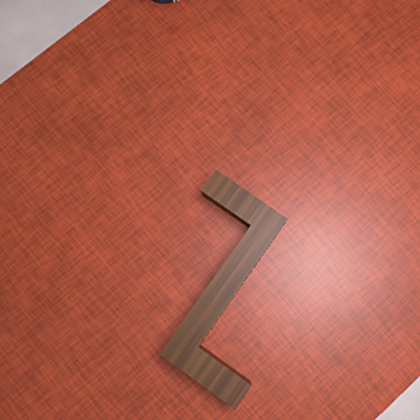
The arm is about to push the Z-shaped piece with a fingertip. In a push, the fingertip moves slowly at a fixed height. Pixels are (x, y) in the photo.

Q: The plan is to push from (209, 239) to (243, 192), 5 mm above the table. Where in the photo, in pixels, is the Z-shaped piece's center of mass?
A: (225, 285)

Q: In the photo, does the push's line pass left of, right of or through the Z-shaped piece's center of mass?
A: Left of it

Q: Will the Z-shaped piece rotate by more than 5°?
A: Yes
